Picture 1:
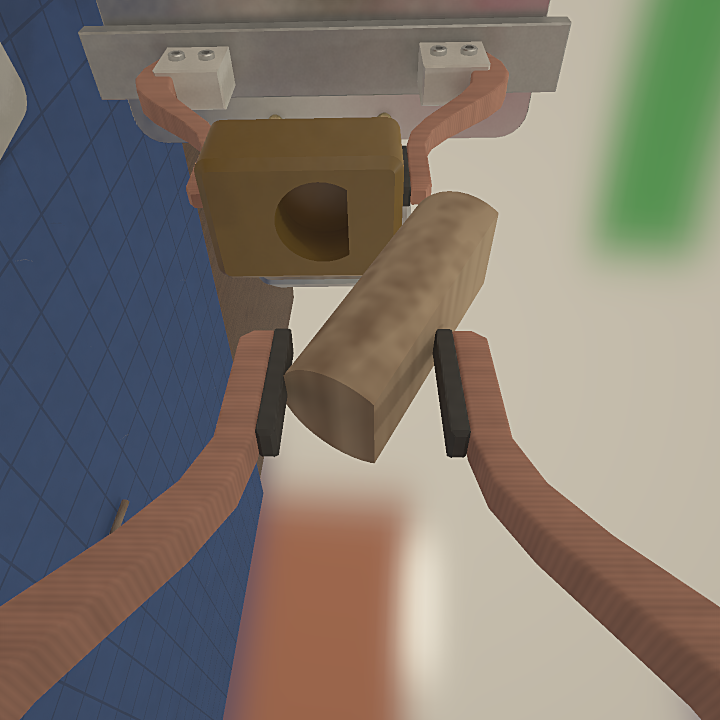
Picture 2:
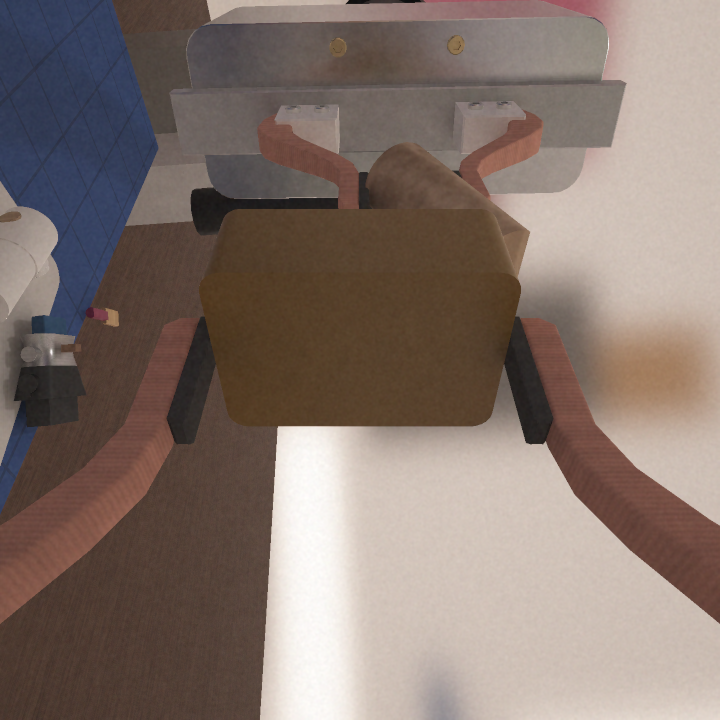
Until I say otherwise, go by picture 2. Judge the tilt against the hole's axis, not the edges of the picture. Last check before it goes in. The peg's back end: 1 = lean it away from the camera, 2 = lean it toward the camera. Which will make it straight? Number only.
1

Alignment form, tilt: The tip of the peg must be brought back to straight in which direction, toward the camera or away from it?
The tip must be brought back 14° toward the camera.

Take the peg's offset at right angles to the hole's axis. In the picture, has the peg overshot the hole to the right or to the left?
It has overshot to the right.

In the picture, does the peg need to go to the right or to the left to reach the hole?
It needs to go to the left.

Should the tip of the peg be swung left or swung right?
It should be swung left.

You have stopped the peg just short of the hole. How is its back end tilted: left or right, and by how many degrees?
Left, 27°

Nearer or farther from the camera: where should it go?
nearer

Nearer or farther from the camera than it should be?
farther

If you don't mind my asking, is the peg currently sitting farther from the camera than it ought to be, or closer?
farther
